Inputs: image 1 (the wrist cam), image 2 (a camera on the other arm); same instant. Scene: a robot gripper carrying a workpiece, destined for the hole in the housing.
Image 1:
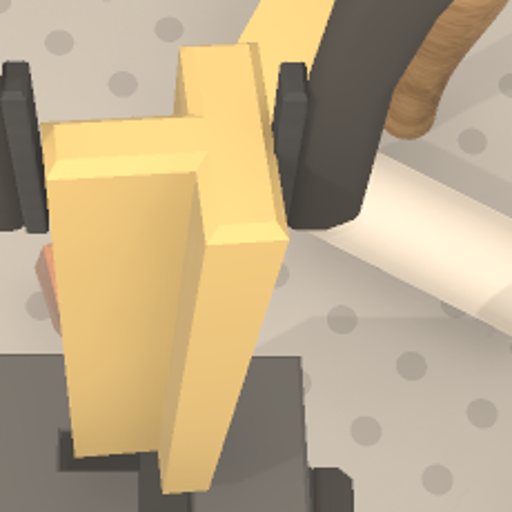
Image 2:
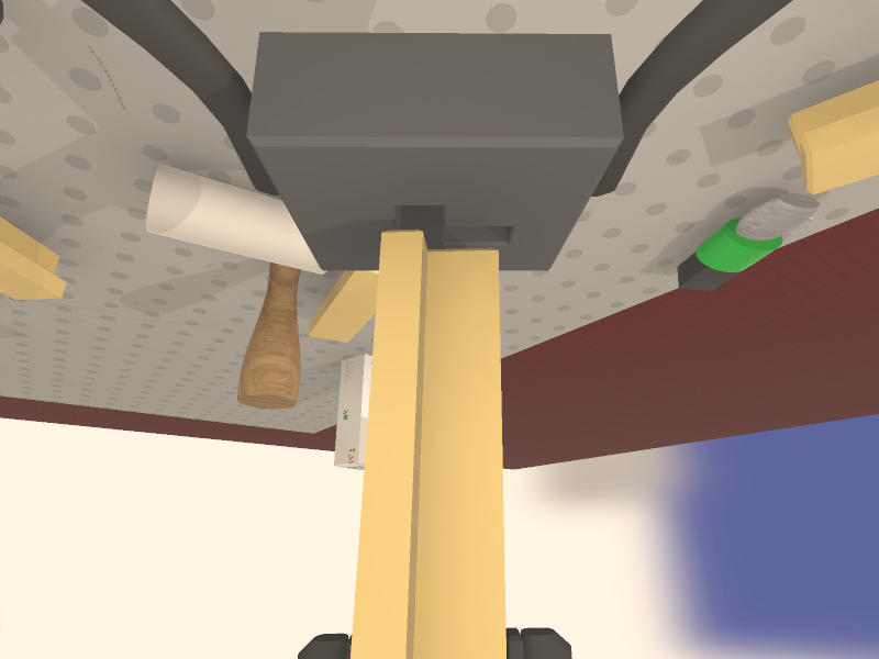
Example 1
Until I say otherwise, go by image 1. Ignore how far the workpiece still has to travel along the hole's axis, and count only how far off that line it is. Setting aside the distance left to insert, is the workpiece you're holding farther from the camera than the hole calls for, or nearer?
Farther

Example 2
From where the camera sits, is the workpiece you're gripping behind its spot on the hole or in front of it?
Behind

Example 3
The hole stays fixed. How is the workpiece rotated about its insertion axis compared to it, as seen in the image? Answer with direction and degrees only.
counterclockwise 6 degrees

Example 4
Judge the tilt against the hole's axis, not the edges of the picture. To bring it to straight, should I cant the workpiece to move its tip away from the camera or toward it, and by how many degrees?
Tip toward the camera, 4°

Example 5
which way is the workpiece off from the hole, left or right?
right

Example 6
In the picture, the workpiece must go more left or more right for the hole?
More left

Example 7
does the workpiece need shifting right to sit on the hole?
no
